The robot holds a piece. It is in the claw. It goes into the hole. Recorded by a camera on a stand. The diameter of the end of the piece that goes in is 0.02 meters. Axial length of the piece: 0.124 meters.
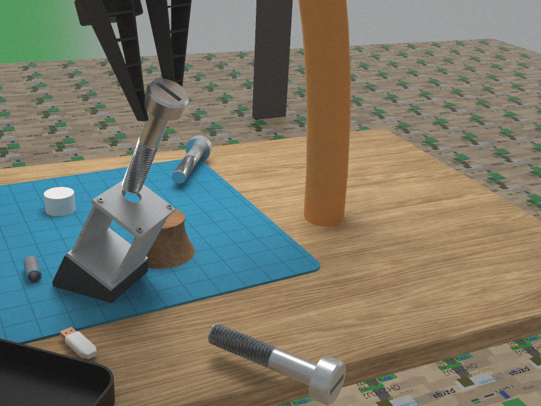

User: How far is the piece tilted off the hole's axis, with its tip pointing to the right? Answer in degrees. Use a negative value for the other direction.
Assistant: 4
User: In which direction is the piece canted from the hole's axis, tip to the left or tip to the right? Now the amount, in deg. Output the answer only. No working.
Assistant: 4 degrees right
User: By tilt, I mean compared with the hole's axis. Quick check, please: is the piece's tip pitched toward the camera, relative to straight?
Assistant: No
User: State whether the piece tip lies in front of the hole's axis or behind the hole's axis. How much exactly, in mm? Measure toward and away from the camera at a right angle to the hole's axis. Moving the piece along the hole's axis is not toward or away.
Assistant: 0.9 mm in front
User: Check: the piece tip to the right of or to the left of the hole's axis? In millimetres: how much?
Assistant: 3.8 mm left
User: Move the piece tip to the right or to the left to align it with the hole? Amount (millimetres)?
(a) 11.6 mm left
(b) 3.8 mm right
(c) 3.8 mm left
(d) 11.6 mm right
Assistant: b
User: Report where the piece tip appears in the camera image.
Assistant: [131, 186]
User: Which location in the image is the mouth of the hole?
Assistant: [131, 195]
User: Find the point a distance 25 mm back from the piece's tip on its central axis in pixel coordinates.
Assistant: [138, 169]
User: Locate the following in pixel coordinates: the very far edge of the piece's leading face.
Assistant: [134, 181]
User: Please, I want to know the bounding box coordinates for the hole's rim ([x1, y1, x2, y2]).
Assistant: [121, 187, 141, 202]
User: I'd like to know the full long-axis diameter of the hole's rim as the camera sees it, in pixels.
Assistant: 21
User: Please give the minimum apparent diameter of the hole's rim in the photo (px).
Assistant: 12
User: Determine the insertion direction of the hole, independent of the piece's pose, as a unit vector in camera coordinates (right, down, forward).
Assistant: [-0.47, 0.71, 0.52]
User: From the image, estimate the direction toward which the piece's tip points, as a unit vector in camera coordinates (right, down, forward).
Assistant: [-0.39, 0.65, 0.65]
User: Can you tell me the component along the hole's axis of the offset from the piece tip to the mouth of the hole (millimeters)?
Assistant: 9.5
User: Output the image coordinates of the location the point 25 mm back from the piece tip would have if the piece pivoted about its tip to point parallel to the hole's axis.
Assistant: [140, 168]
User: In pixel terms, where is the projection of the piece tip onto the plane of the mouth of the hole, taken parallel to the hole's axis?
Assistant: [128, 193]
